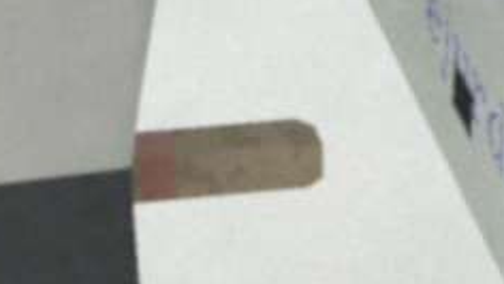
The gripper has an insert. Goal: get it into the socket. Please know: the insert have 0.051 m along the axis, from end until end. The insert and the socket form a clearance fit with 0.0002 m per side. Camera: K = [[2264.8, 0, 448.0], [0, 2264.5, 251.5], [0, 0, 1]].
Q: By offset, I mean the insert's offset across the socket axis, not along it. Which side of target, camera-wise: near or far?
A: Far.

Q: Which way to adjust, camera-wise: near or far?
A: Near.

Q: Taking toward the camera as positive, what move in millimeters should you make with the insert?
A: 2 mm

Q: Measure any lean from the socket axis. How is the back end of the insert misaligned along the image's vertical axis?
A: Tilted up

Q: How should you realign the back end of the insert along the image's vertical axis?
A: Tilt it down

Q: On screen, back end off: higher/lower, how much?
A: Higher, 2°

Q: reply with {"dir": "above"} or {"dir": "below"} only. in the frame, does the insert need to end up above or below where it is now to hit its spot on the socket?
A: {"dir": "above"}

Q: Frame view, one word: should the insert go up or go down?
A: up
